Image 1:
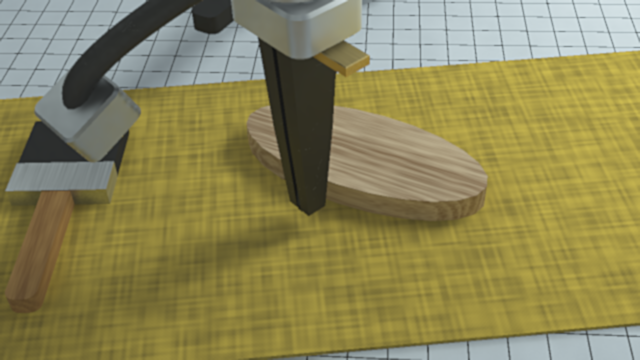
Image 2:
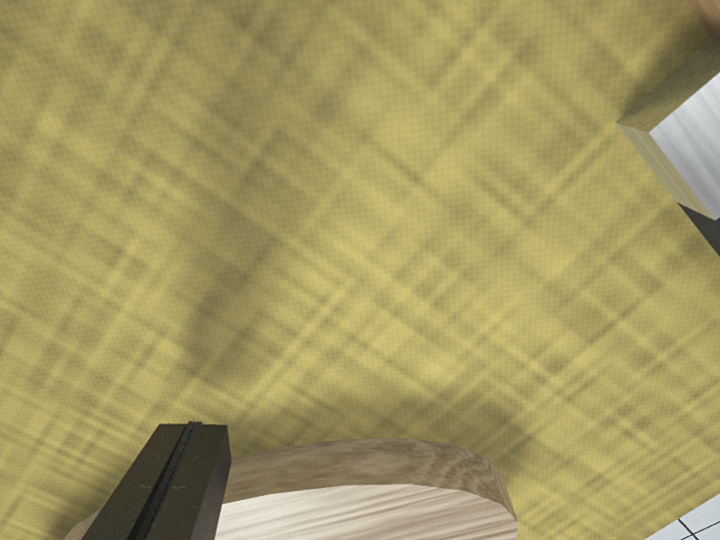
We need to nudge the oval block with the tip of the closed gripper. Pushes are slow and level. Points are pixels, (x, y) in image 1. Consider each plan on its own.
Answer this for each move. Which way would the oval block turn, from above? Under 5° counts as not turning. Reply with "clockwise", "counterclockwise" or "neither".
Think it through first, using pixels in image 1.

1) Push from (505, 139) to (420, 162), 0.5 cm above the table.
Center of mass: (361, 158)
Looking along the push, its line passes 1.5 cm left of the center of mass.
Pushing on the left turns it clockwise.
Answer: clockwise

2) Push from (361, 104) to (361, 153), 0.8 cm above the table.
Center of mass: (361, 158)
The line of the push goes through the center of mass.
That leaves almost no lever to turn it.
Answer: neither

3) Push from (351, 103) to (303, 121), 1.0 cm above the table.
Center of mass: (361, 158)
Looking along the push, its line passes 5.2 cm right of the center of mass.
Pushing on the right turns it counterclockwise.
Answer: counterclockwise

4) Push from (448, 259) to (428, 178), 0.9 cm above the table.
Center of mass: (361, 158)
Looking along the push, its line passes 3.9 cm right of the center of mass.
Pushing on the right turns it counterclockwise.
Answer: counterclockwise

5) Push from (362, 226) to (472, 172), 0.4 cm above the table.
Center of mass: (361, 158)
Looking along the push, its line passes 4.8 cm right of the center of mass.
Pushing on the right turns it counterclockwise.
Answer: counterclockwise

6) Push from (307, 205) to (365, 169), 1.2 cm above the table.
Center of mass: (361, 158)
Looking along the push, its line passes 1.2 cm right of the center of mass.
Pushing on the right turns it counterclockwise.
Answer: counterclockwise
